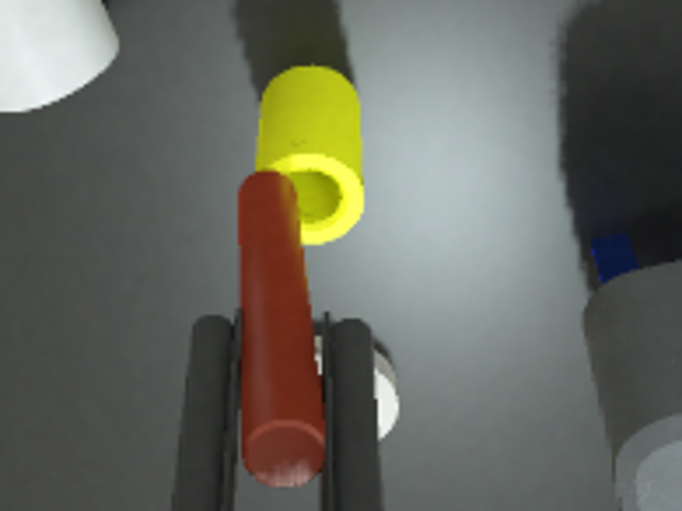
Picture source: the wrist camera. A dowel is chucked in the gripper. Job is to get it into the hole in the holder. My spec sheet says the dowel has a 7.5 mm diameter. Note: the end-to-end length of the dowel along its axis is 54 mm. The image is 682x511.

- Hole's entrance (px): (307, 200)
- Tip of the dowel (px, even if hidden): (267, 194)
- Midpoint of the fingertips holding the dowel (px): (281, 343)
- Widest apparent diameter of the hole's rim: 68 px
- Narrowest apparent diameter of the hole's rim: 55 px
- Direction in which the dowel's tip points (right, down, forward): [-0.04, -0.57, 0.82]
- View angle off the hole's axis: 36°
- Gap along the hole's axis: 3 mm
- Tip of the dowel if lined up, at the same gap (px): (307, 212)
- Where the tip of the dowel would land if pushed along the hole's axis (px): (268, 182)
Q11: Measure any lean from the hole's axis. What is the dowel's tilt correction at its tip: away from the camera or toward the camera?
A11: The tip needs 12° toward the camera.
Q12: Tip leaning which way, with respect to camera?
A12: Away from the camera.
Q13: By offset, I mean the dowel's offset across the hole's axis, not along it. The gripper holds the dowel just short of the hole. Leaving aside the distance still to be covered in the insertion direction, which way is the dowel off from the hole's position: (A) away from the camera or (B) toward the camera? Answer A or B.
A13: B
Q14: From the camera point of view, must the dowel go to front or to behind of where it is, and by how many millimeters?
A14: To behind, 2 mm
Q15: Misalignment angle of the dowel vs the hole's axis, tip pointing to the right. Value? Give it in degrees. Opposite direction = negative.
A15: -4
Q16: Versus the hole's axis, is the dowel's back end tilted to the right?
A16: Yes
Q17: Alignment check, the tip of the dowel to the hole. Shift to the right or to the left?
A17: Right
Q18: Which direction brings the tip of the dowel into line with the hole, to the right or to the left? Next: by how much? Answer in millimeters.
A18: Right, 5 mm
